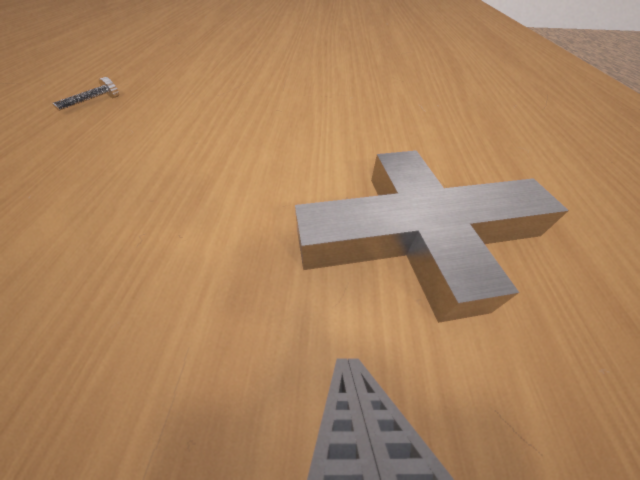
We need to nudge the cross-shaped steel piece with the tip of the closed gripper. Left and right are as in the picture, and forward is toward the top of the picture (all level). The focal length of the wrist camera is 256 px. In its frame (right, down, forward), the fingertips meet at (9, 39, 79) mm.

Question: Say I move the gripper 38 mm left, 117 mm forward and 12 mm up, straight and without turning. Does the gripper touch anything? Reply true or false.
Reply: true

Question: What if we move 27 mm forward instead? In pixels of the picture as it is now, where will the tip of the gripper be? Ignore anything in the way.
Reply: (342, 286)

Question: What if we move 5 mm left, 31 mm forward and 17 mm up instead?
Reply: (331, 251)
